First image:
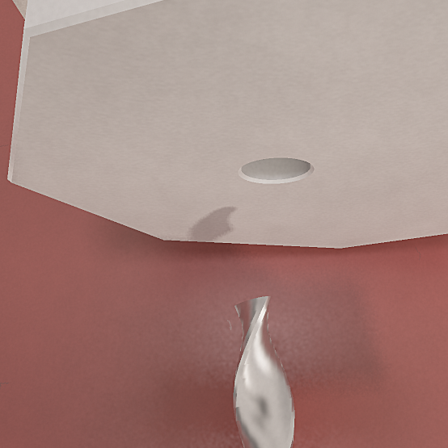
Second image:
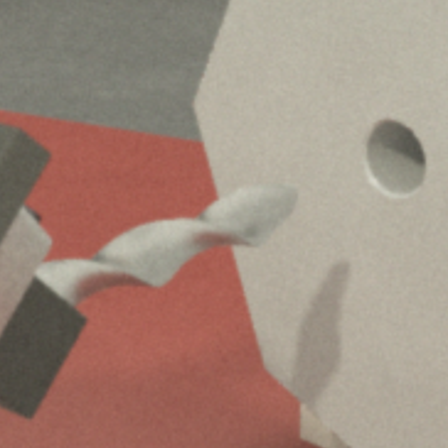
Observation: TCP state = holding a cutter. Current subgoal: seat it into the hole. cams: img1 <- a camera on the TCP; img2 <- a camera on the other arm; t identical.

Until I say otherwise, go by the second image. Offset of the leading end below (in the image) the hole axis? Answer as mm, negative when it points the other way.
1.8

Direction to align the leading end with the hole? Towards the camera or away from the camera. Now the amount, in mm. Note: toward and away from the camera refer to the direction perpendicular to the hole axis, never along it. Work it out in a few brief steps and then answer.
The second image: leading end at (281, 205), hole at (393, 159)
The first image: leading end at (252, 301), hole at (276, 171)
Let g be the gap along the axis, d the offset away from the second image's camera, and s the offset downward in the second image
s ≈ 1.8 mm
In the second image it looks 18.9 mm out along the axis: 0.66 g + 0.75 d = 18.9
In the first image it looks 21.5 mm out along the axis: 0.94 g + 0.14 d + 0.31 s = 21.5
Solving: g = 21.3 mm, d = 6.4 mm
Answer: 6.4 mm towards

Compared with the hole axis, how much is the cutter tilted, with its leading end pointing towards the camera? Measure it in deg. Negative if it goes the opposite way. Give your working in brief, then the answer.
If it were straight, the cutter would be seen about 45° from end-on
It's seen about 41° from end-on
Its tail end leans 45 - 41 = 4° towards the camera, so its leading end points away from the camera
Answer: -4

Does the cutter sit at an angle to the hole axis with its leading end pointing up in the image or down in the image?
up
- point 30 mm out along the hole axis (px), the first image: (284, 353)
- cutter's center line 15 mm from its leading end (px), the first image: (263, 398)
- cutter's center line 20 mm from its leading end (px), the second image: (200, 236)
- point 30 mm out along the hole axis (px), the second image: (267, 197)
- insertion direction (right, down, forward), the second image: [0.77, -0.16, 0.61]
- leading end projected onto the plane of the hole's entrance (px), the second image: (369, 178)
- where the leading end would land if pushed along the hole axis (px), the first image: (249, 180)
